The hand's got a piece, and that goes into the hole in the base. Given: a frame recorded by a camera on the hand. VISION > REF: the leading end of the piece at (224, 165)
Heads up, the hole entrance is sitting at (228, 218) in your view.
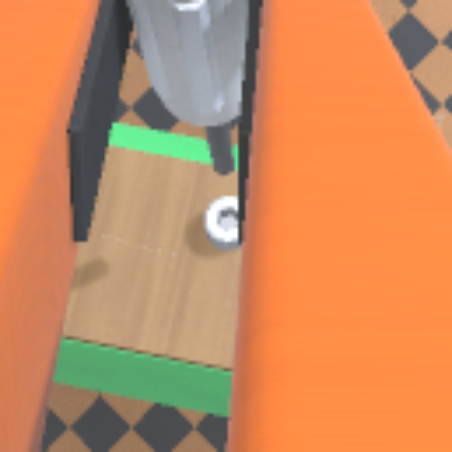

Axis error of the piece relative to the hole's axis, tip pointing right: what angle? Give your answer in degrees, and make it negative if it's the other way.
1

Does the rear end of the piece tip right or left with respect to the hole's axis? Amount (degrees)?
left, 1°

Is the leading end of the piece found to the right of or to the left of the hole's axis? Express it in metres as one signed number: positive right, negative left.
0.000

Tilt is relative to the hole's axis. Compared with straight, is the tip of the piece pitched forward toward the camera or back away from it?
The tip is pitched back away from the camera.

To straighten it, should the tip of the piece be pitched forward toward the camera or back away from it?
The tip should be pitched forward toward the camera.

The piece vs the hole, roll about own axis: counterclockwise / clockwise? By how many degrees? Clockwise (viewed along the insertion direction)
Can't tell exactly from this view: probably between 11° clockwise and 28° counterclockwise. A closer look or another angle would help.

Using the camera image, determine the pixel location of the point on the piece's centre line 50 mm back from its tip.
(203, 51)

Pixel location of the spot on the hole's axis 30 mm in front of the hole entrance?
(221, 153)

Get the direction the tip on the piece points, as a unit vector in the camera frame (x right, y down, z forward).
[-0.02, 0.44, 0.90]

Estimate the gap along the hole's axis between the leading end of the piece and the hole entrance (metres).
0.023 m

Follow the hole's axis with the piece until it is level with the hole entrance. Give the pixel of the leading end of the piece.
(228, 215)

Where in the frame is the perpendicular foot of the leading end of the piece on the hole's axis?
(223, 168)

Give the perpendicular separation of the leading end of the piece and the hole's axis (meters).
0.000 m

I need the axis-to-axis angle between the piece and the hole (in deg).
4°
